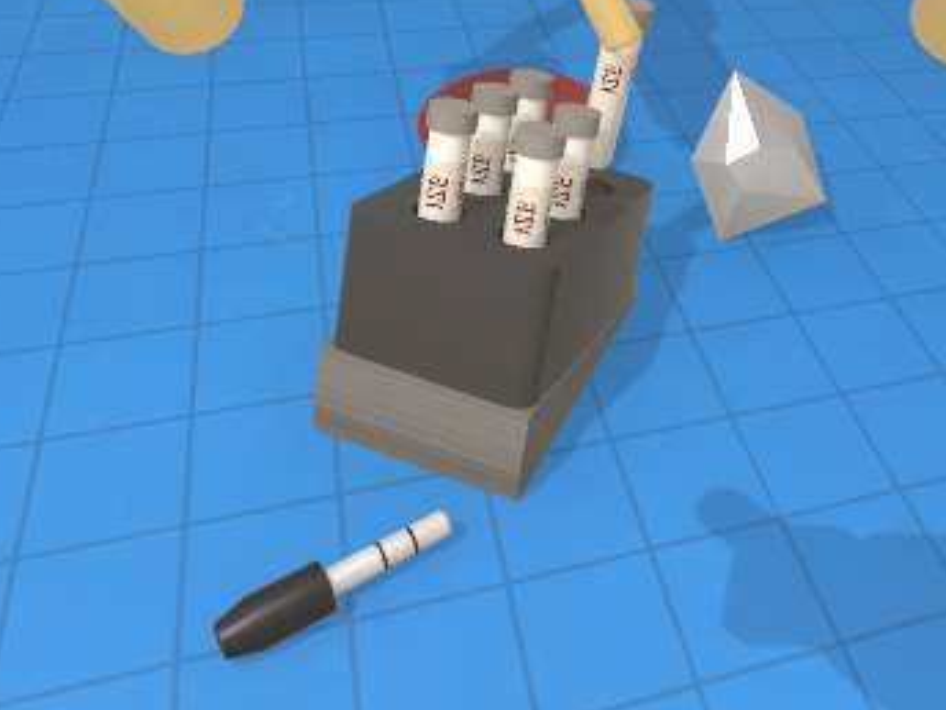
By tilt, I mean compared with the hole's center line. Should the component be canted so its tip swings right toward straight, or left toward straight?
Right

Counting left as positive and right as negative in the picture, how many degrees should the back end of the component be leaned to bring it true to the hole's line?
3°

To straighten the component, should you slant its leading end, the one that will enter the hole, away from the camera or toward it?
toward
